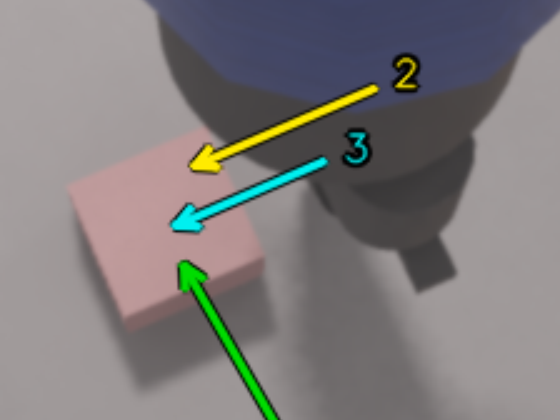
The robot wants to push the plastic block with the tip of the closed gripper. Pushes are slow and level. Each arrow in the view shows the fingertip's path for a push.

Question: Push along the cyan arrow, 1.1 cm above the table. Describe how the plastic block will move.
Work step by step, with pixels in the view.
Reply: The push goes from [323, 161] to [176, 225].
In the view, it goes mostly left.
The center of mass is at [166, 230].
The push's line passes through the center of mass.
Pushing left, through the center of mass, slides it with almost no turn.
Answer: It slides along with almost no turn.
